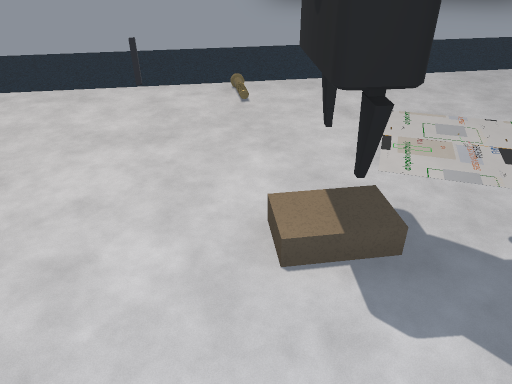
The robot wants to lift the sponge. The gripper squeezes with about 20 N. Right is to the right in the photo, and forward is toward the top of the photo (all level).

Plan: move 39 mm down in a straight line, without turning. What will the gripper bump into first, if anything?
Nothing
